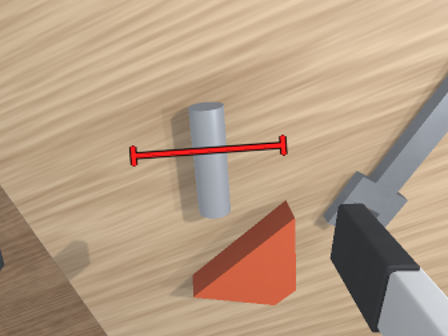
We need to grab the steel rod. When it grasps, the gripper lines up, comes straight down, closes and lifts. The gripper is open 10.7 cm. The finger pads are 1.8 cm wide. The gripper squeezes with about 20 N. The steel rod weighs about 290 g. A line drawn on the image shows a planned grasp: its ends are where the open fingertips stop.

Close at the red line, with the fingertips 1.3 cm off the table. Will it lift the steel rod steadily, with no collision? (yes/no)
yes
